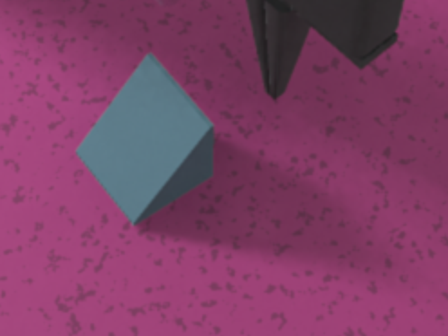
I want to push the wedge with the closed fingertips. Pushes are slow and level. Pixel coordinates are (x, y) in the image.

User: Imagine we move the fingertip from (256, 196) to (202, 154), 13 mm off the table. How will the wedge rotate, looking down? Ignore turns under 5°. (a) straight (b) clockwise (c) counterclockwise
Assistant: c
